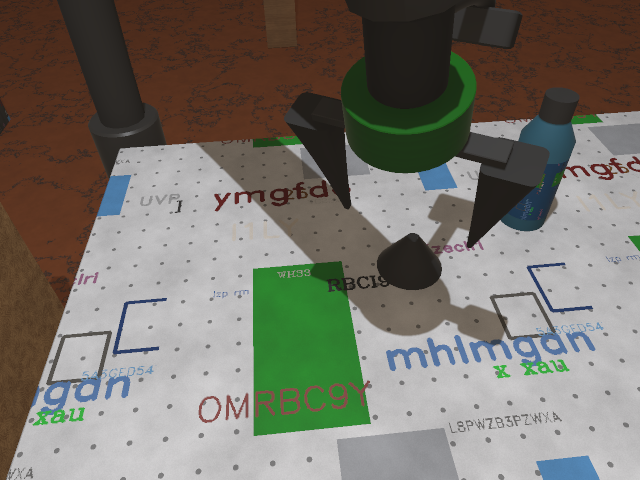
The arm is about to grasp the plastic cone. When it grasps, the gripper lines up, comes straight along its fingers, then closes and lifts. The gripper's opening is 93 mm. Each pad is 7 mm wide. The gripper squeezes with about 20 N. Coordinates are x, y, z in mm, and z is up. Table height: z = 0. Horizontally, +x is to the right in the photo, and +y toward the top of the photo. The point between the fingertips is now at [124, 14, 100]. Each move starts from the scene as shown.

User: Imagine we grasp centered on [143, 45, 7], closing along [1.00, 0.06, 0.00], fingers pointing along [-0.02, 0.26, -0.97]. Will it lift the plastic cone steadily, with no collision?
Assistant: No

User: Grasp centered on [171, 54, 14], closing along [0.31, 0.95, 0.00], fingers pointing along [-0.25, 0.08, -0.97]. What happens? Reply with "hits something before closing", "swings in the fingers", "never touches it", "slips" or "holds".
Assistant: never touches it

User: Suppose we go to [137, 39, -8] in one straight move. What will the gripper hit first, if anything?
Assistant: The table
